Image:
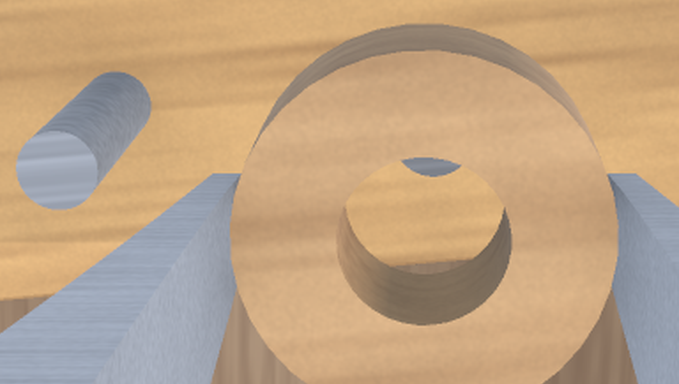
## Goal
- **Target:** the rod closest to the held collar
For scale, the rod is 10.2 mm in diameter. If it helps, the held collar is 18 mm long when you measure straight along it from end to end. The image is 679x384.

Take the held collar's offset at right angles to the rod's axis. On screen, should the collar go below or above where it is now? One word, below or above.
above
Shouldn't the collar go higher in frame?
Yes
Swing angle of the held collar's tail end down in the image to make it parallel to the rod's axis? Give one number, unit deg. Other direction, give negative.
0
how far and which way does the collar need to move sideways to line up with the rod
1 mm right
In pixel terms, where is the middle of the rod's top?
[433, 136]
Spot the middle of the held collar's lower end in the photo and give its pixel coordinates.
[424, 198]
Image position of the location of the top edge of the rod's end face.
[433, 96]
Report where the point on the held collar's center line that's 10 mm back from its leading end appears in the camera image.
[424, 221]
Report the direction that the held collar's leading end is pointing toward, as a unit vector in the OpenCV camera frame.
[0.01, -0.27, 0.96]
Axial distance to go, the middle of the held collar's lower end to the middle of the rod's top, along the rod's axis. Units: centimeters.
Can't tell exactly from nearly end-on: roughly 0 to 1.4 cm. A look from the side would help.
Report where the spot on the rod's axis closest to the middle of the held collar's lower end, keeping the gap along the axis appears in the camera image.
[433, 140]
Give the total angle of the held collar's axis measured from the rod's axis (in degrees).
0°
